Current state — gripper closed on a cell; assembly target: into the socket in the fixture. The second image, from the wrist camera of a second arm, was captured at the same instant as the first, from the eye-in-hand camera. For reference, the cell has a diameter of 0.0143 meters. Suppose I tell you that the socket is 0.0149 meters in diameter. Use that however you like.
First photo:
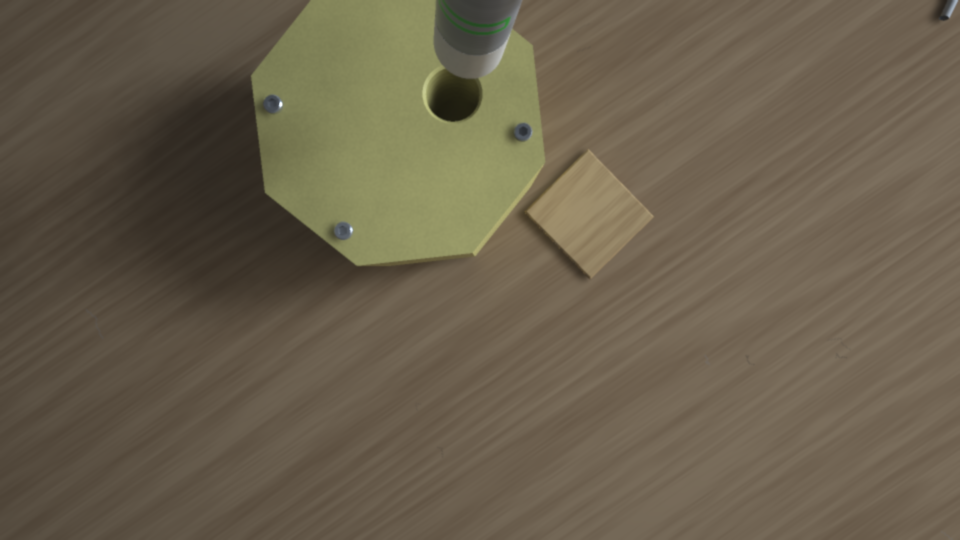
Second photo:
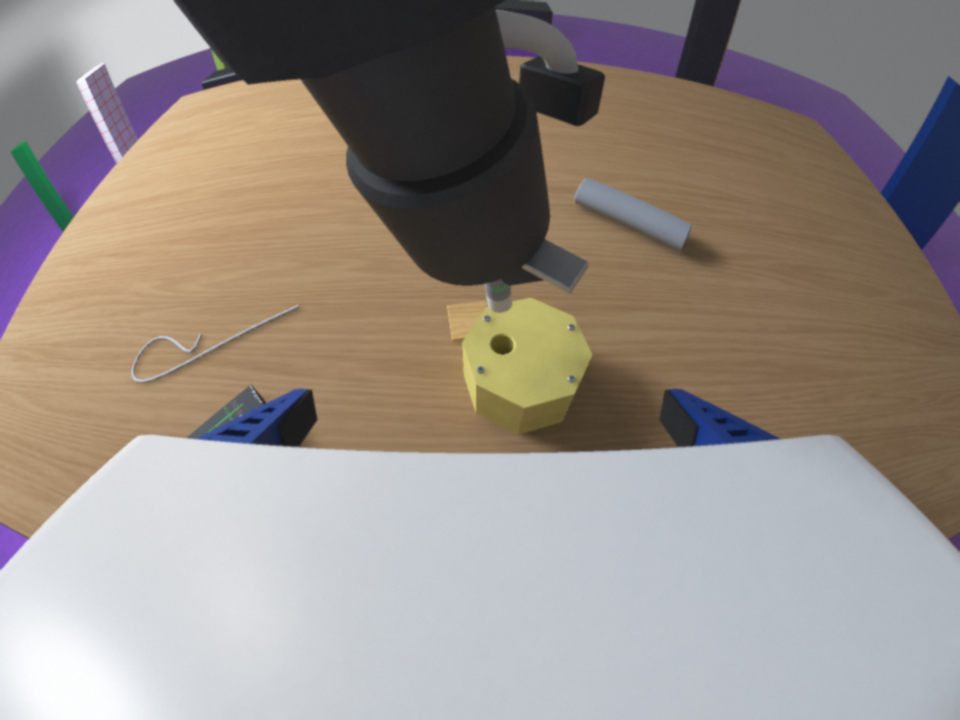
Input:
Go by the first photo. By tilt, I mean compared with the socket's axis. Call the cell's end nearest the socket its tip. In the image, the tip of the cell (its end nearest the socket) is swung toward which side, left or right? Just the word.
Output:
left
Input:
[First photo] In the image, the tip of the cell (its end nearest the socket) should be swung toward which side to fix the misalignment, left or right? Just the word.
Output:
right
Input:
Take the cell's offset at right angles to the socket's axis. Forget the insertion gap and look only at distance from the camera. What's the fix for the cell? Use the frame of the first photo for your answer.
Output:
Move it away from the camera.
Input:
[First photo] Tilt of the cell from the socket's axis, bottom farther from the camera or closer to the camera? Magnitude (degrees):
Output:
closer, 1.2°
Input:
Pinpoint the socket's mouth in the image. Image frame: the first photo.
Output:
(452, 93)
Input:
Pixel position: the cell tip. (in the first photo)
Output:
(468, 44)
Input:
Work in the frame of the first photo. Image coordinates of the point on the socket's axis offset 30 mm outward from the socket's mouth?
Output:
(443, 43)
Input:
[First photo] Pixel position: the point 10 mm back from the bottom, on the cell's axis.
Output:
(474, 18)
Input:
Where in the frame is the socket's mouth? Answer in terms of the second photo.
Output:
(502, 344)
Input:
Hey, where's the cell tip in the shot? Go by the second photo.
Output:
(500, 303)
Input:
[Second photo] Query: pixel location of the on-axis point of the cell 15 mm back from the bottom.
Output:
(498, 286)
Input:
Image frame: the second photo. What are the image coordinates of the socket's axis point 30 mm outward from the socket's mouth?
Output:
(505, 315)
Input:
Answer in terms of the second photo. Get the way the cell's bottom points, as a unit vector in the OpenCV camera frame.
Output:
[0.10, 0.55, 0.83]
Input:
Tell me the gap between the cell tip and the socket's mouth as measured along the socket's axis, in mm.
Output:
34.6 mm
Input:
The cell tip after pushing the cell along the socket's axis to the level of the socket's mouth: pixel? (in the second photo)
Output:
(497, 337)
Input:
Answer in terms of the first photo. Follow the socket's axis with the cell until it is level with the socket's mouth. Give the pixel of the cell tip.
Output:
(472, 102)
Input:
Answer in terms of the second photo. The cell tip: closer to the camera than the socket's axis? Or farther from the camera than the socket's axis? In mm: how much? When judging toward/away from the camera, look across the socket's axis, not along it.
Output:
farther, 4.7 mm
